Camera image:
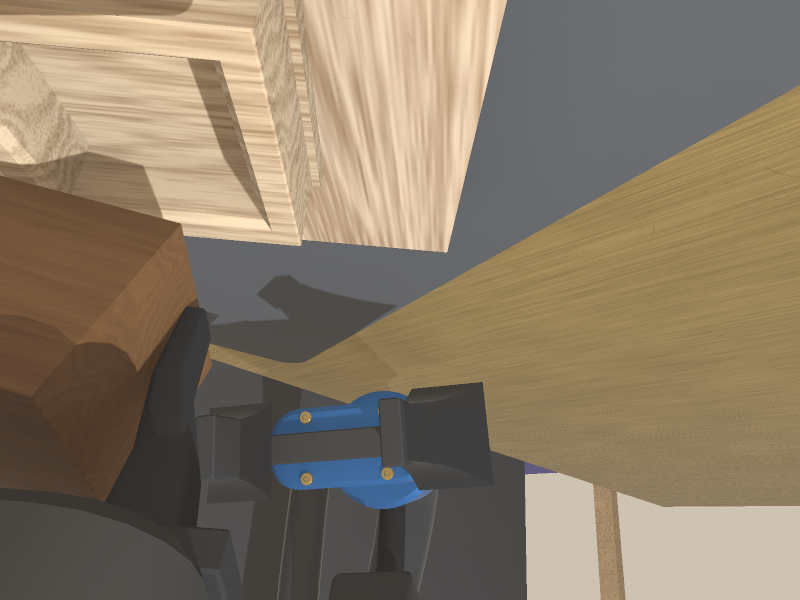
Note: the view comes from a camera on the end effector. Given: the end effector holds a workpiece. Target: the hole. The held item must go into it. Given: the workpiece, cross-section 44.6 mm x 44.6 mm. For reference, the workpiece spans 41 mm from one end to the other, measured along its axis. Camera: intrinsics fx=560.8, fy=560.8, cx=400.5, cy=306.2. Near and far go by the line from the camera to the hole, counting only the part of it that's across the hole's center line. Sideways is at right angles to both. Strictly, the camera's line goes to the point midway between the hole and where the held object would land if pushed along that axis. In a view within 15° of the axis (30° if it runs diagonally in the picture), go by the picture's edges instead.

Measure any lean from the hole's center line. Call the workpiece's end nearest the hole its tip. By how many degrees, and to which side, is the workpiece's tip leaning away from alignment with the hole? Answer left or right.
19 degrees, right

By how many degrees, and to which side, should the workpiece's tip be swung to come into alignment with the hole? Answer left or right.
19 degrees, left

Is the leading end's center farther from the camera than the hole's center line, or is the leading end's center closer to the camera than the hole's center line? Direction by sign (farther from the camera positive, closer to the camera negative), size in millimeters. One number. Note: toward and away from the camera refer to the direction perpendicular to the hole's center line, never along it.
22.7

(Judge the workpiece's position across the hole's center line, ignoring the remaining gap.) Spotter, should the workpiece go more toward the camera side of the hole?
Yes

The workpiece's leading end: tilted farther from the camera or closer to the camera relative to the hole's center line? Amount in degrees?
farther, 11 degrees

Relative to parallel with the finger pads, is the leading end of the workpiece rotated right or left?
right

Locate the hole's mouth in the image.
(124, 152)

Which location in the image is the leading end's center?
(104, 277)

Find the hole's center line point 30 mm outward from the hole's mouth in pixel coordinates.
(77, 286)

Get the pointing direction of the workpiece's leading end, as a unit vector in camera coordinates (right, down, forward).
[0.25, -0.69, 0.68]

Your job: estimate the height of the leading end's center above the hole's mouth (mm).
17.6 mm

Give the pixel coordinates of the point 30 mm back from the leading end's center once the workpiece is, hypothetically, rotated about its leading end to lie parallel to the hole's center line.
(60, 411)

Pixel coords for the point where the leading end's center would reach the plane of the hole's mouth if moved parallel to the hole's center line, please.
(127, 210)

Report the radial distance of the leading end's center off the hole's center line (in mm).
23.0 mm
